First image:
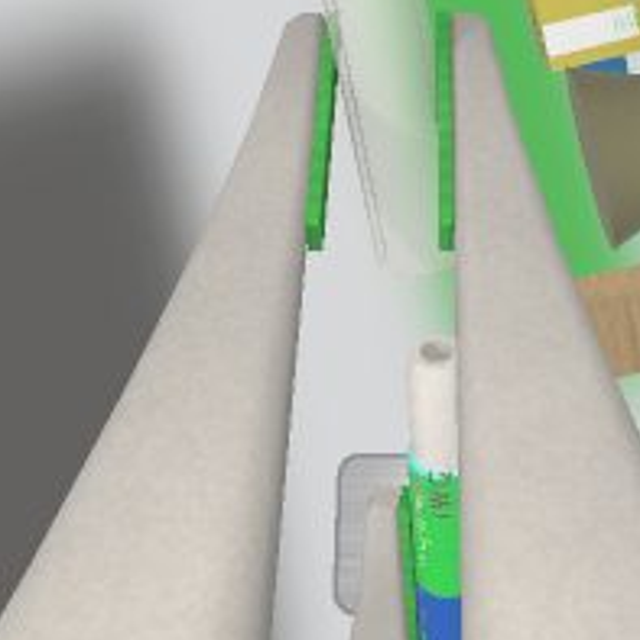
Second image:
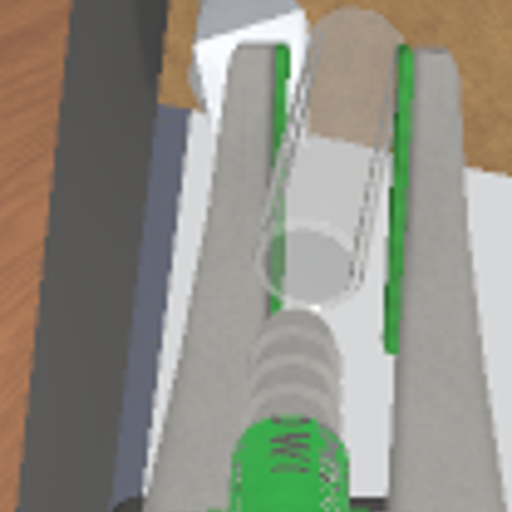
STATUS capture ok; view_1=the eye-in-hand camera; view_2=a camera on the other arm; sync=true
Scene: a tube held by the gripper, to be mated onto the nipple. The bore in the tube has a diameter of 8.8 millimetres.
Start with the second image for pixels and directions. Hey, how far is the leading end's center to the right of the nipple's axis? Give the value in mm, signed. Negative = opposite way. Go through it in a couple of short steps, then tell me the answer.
Leading end at (308, 266), nipple at (295, 340)
Gap along the axis ≈ 17.5 mm
Pushed straight on, it lands at (305, 370)
Its miss has a component of 10.9 px right
Scale that way ≈ 11.28 px/mm
Offset = 10.9 / 11.28 = 1.0 mm
Answer: 1.0
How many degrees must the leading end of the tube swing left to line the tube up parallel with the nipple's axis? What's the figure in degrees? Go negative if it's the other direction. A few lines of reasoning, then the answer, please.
Leading end at (308, 266)
30 mm back along its center line: (348, 89)
If it were straight, that would be at (313, 121)
The difference has a component of 33.9 px right
At about 9.25 px/mm, that's 33.9 / 9.25 = 3.7 mm
Its rear end leans asin(3.7 / 30) = 7° that way, so its leading end points left
Answer: -7
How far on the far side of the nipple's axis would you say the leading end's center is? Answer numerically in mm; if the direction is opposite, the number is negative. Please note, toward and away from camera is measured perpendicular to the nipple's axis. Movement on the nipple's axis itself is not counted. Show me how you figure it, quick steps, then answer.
The second image: leading end at (308, 266), nipple at (295, 340)
The first image: leading end at (422, 254), nipple at (436, 351)
Let g be the gap along the axis, d the offset away from the second image's camera, and s the offset to the right in the second image
s ≈ 1.0 mm
In the second image it looks 7.1 mm out along the axis: 0.55 g - 0.83 d = 7.1
In the first image it looks 11.3 mm out along the axis: 0.76 g - 0.65 d + 0.02 s = 11.3
Solving: g = 17.4 mm, d = 3.0 mm
Answer: 3.0
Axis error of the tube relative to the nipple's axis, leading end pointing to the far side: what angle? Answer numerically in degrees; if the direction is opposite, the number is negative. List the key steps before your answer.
Leading end at (308, 266)
30 mm back along its center line: (348, 89)
If it were straight, that would be at (313, 121)
The difference has a component of 35.8 px to the near side
At about 8.57 px/mm, that's 35.8 / 8.57 = 4.2 mm
Its rear end leans asin(4.2 / 30) = 8° that way, so its leading end points to the far side
Answer: 8
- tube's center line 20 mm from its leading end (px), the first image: (393, 100)
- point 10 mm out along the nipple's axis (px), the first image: (433, 288)
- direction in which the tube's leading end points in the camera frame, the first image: [0.16, 0.93, 0.34]
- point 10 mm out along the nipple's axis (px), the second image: (297, 279)
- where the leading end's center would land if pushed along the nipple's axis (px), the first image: (429, 367)
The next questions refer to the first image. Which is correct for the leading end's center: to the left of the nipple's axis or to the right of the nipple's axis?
left
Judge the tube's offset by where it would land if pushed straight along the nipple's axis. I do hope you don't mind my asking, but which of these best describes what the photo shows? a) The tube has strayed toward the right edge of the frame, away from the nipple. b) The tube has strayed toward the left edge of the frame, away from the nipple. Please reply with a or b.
b
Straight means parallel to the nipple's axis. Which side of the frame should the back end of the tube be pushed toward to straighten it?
Right
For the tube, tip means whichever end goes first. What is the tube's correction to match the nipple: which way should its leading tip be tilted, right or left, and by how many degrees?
Left, 7 degrees
